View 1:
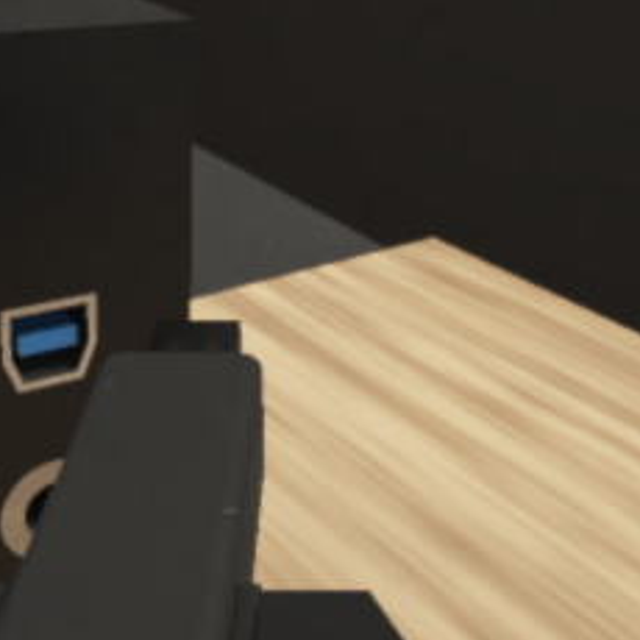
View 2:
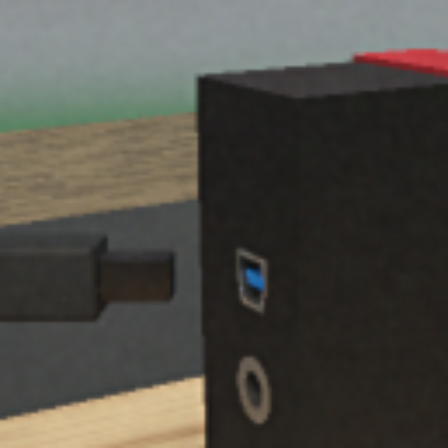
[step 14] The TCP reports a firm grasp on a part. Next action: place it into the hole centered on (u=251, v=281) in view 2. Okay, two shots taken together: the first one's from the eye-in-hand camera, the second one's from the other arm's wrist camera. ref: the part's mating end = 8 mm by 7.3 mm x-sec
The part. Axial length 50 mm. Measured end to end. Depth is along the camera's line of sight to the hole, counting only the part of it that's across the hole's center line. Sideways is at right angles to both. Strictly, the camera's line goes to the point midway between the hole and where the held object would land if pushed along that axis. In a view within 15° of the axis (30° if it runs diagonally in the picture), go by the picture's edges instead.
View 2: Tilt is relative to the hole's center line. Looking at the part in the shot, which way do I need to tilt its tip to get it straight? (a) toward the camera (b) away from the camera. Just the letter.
b

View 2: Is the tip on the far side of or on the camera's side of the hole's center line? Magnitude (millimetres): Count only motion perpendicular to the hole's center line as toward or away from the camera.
Camera's side, 10 mm

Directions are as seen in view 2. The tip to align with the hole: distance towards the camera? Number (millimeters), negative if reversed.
-10

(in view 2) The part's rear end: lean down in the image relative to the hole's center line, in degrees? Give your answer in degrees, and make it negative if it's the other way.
-9
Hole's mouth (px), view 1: (50, 343)
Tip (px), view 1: (201, 353)
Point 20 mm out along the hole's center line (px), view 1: (121, 429)
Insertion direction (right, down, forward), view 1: [-0.54, -0.21, 0.81]
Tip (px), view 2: (172, 276)
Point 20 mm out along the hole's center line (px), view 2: (149, 296)
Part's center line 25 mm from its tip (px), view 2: (26, 276)
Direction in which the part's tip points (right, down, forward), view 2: [0.99, -0.01, -0.16]
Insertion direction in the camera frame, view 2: [0.92, -0.10, 0.39]
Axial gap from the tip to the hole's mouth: 19 mm
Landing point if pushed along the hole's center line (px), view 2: (274, 261)
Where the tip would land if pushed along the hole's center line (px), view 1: (123, 281)
